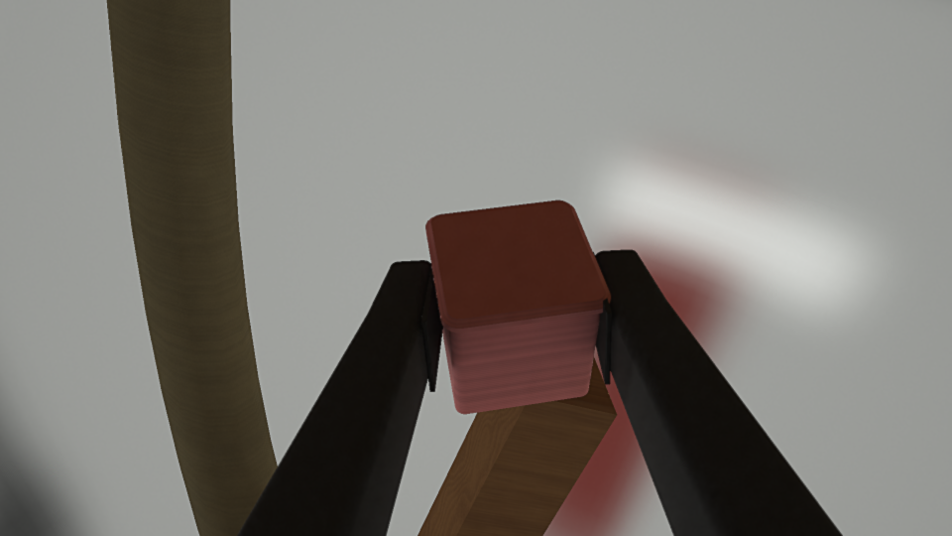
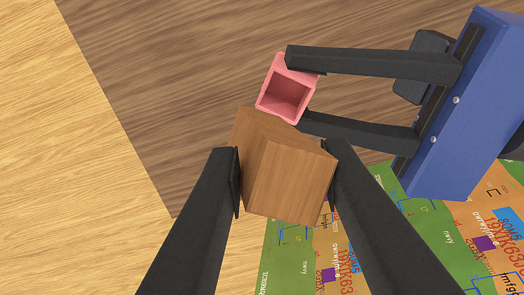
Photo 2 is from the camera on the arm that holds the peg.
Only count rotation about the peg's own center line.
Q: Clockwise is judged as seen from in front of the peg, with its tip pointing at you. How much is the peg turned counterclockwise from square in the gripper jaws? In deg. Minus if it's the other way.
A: 22
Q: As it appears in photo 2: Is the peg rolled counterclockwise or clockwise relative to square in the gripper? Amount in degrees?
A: 22° clockwise
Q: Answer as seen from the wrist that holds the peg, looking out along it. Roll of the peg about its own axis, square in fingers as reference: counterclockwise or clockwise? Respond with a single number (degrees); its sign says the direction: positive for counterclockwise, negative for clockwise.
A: -22
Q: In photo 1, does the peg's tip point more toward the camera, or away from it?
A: Toward
